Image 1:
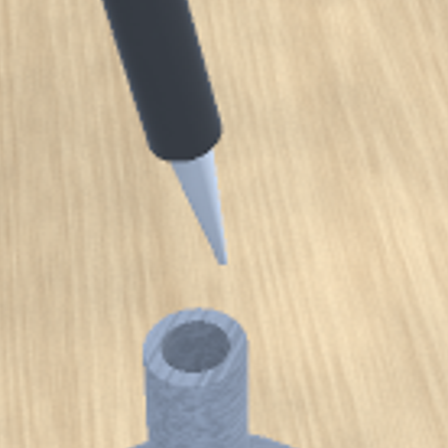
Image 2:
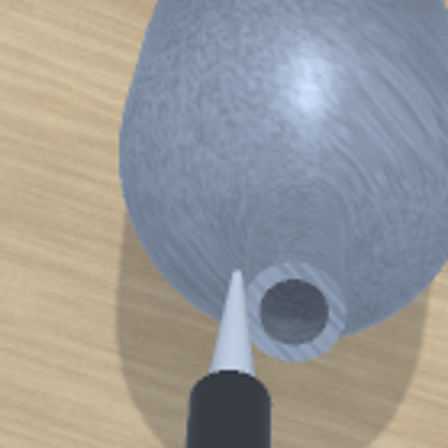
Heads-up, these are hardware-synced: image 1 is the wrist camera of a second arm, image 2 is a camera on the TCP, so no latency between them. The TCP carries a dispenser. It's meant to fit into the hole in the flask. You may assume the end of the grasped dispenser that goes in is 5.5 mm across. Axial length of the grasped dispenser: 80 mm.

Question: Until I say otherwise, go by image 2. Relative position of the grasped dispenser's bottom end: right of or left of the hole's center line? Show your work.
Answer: Tip at [237, 274], hole at [293, 312]
Gap along the axis ≈ 5.2 mm
Pushed straight in, it lands at [239, 256]
Its miss has a component of 58.4 px left
Scale that way ≈ 8.74 px/mm
Offset = 58.4 / 8.74 = 6.7 mm
Answer: Left
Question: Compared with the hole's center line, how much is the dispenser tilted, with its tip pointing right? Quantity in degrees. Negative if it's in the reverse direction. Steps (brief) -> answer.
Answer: Tip at [237, 274]
20 mm back along its center line: [231, 387]
If it were straight, that would be at [229, 353]
The difference has a component of 3.6 px right
At about 9.78 px/mm, that's 3.6 / 9.78 = 0.4 mm
Its rear end leans asin(0.4 / 20) = 1° that way, so its tip points left
Answer: -1
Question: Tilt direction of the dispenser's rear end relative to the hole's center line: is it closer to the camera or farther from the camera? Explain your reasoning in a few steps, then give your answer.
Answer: Tip at [237, 274]
20 mm back along its center line: [231, 387]
If it were straight, that would be at [229, 353]
The difference has a component of 35.5 px farther from the camera
At about 9.03 px/mm, that's 35.5 / 9.03 = 3.9 mm
Its rear end leans asin(3.9 / 20) = 11° that way, so its tip points closer to the camera
Answer: Farther
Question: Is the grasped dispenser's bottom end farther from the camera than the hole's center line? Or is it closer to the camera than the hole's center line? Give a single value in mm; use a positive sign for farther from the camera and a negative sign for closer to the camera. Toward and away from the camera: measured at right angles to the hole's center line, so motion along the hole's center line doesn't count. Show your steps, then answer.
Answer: Image 2: tip at [237, 274], hole at [293, 312]
Image 1: tip at [223, 262], hole at [195, 346]
Let g be the gap along the axis, d the offset away from image 2's camera, and s the offset to the right in image 2
s ≈ -6.7 mm
In image 2 it looks -3.8 mm out along the axis: 0.4 g + 0.91 d + 0.04 s = -3.8
In image 1 it looks 9.7 mm out along the axis: 0.67 g - 0.25 d - 0.69 s = 9.7
Solving: g = 5.3 mm, d = -6.2 mm
Answer: -6.2
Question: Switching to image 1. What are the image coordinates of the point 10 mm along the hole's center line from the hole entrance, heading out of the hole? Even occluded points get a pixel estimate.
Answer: [193, 286]
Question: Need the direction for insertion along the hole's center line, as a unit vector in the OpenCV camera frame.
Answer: [-0.09, 0.81, 0.58]
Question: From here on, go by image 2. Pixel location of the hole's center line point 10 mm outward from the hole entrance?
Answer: [292, 350]
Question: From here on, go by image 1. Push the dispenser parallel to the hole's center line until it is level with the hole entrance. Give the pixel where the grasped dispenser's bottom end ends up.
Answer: [223, 292]
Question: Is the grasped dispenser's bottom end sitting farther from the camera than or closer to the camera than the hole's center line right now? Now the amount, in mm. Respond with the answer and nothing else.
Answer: 8.4 mm farther
